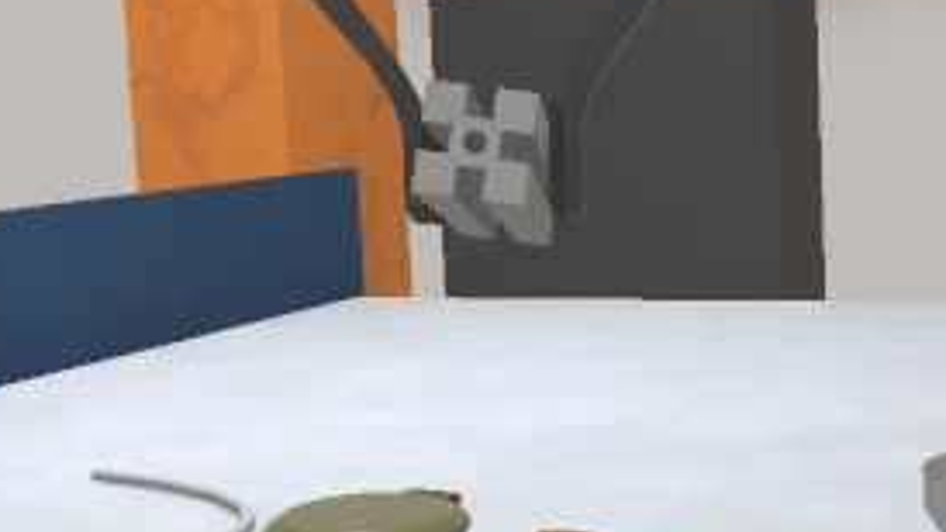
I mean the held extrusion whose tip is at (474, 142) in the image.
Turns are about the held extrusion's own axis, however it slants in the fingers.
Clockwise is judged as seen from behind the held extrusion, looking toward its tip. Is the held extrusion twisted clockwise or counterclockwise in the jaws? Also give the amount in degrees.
counterclockwise, 10°

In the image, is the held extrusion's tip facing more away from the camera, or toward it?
toward

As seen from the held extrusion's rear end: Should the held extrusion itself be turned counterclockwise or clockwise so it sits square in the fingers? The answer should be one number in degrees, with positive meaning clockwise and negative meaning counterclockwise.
+10
